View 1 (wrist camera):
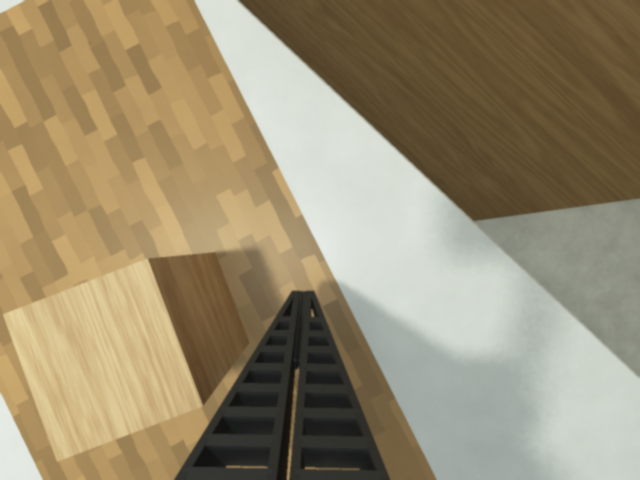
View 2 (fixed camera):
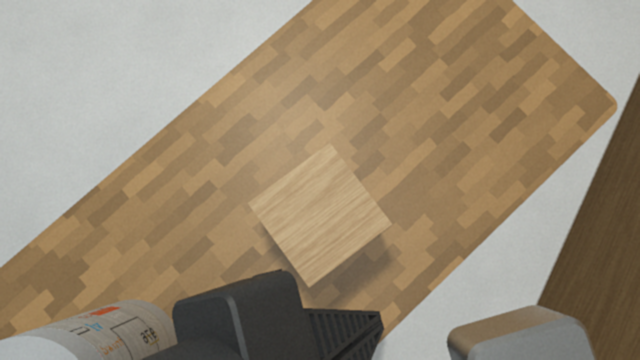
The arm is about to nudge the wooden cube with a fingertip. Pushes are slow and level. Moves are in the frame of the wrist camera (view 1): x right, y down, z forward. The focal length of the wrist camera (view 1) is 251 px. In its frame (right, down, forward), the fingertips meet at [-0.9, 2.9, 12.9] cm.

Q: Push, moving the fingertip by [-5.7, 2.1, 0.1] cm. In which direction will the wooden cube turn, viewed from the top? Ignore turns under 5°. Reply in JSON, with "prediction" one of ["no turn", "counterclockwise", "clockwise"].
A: {"prediction": "clockwise"}
